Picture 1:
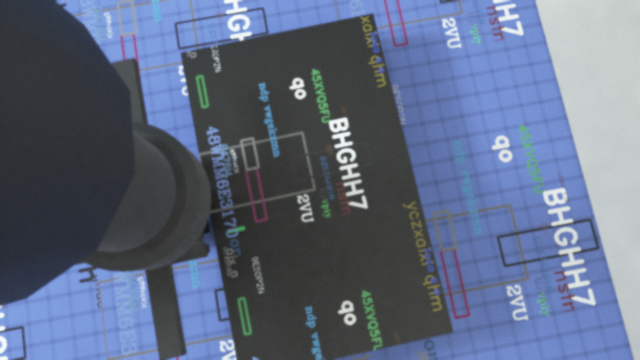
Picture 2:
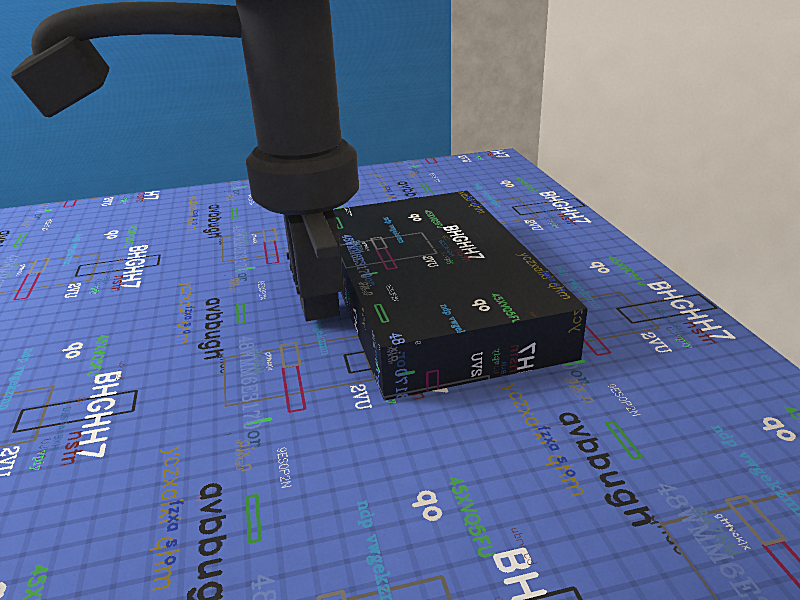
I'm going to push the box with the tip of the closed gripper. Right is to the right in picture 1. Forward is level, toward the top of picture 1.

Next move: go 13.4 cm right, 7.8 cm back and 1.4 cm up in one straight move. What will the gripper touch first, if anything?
The box
